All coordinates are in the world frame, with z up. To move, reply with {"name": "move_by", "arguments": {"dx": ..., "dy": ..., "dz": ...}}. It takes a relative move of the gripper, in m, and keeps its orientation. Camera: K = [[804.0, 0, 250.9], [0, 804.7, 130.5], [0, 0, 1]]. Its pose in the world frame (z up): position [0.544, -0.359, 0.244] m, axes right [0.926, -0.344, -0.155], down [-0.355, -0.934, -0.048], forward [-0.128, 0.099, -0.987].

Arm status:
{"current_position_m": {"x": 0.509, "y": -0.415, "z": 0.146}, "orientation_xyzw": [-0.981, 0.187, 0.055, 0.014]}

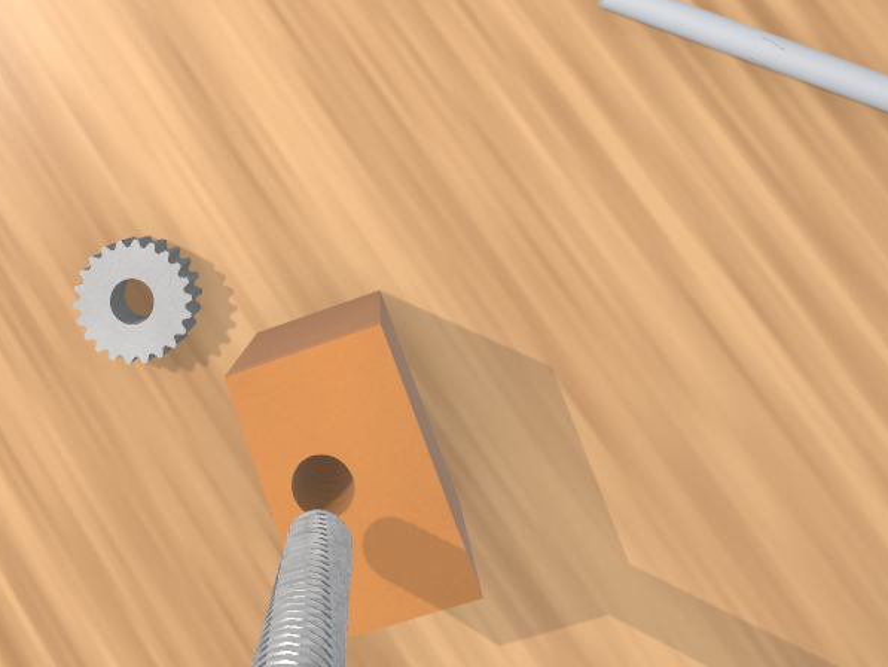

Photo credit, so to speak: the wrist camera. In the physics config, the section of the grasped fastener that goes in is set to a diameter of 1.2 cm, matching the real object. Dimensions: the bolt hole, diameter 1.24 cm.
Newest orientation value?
[-0.981, 0.187, 0.055, 0.014]
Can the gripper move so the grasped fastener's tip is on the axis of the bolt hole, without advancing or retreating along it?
{"name": "move_by", "arguments": {"dx": 0.001, "dy": 0.004, "dz": 0.000}}
